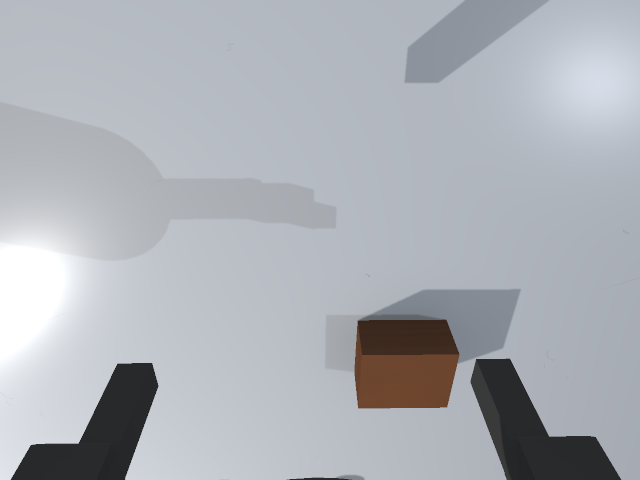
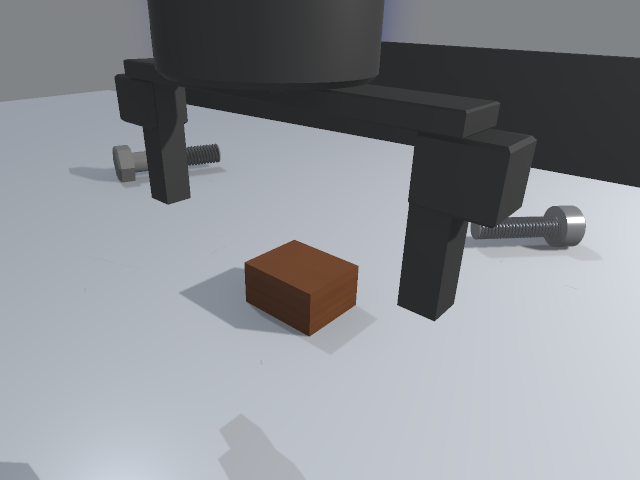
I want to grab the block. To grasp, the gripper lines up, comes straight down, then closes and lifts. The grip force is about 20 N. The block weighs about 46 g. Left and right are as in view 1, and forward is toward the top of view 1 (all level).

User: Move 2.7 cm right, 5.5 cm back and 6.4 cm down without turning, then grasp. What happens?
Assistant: It's held firmly, and lifts cleanly.

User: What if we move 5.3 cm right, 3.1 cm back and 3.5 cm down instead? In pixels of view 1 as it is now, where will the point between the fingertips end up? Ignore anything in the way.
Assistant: [435, 358]

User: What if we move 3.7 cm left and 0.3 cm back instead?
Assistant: [205, 379]

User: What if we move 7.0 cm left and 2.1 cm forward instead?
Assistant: [89, 328]

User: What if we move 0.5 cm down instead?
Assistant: [314, 361]

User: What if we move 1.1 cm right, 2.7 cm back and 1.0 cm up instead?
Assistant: [348, 447]

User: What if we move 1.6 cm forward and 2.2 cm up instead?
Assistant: [315, 392]

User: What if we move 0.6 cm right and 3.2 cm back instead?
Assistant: [332, 431]
